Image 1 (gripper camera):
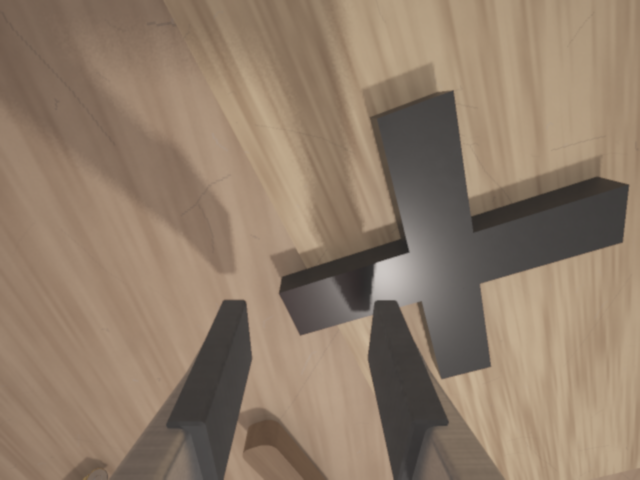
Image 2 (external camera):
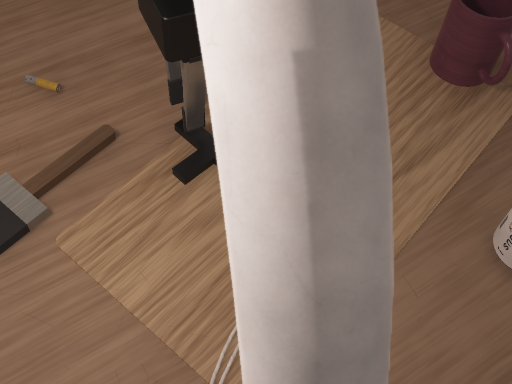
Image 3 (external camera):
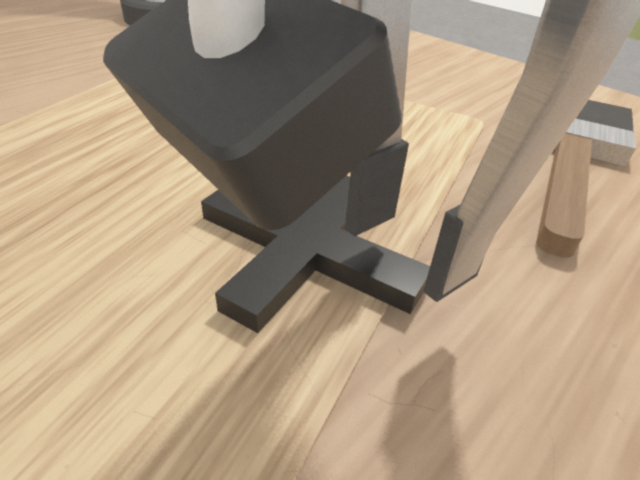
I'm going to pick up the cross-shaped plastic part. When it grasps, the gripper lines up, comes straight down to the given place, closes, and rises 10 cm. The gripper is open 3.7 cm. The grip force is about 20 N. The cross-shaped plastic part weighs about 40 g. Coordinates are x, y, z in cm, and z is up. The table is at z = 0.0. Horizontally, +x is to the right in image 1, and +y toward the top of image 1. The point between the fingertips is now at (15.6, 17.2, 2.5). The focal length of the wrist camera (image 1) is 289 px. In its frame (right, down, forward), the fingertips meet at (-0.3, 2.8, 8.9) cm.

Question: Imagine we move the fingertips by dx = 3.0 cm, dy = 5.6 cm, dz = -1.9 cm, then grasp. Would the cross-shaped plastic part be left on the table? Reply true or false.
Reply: false
